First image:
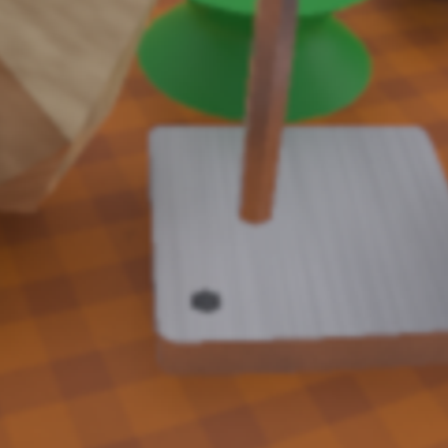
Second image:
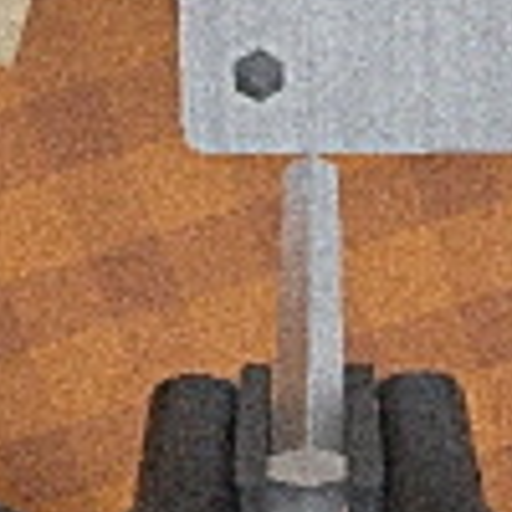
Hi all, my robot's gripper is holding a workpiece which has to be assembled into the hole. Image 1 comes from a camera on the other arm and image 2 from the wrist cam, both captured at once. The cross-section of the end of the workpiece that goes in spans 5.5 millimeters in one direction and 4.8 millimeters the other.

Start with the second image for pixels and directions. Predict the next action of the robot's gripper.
Move the workpiece 6 mm left and 3 mm towards the camera. Then guide it straight in.
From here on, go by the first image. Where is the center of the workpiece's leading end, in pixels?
(254, 215)
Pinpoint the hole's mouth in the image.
(206, 301)
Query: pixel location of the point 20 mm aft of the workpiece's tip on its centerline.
(266, 101)
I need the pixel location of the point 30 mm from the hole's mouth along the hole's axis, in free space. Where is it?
(217, 155)
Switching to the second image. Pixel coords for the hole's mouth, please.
(258, 75)
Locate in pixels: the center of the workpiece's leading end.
(311, 180)
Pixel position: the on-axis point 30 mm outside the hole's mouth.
(248, 167)
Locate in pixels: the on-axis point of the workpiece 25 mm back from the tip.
(310, 279)
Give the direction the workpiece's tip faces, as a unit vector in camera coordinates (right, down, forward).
[0.01, -0.35, 0.94]
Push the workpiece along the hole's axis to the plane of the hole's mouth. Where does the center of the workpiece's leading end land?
(312, 111)
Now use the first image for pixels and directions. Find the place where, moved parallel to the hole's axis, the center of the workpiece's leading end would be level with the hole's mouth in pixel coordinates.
(242, 318)
